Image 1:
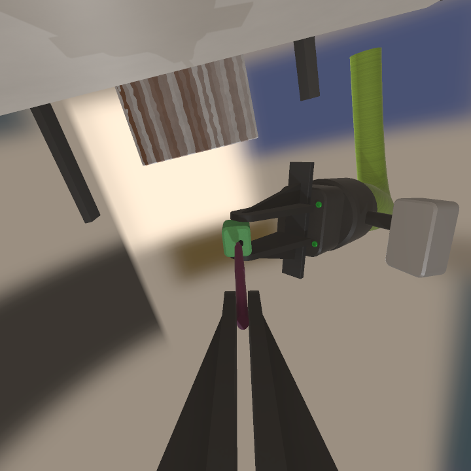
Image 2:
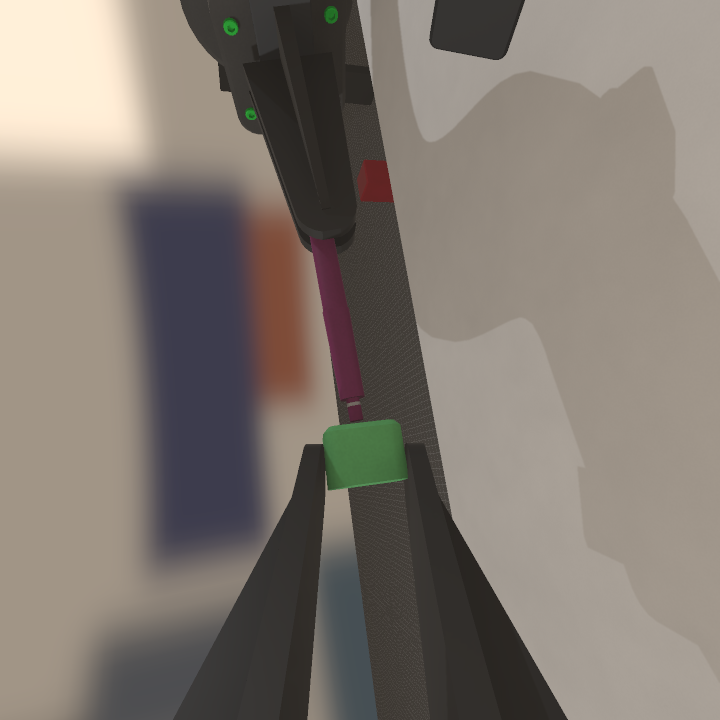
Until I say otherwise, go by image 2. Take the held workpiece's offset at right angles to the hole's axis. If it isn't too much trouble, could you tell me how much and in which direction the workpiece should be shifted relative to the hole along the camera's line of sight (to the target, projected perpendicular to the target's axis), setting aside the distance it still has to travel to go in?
1.8 mm toward the camera
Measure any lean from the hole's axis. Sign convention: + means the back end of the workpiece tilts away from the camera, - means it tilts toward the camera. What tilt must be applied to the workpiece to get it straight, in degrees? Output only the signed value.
+2
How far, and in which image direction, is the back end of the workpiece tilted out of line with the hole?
3° to the left
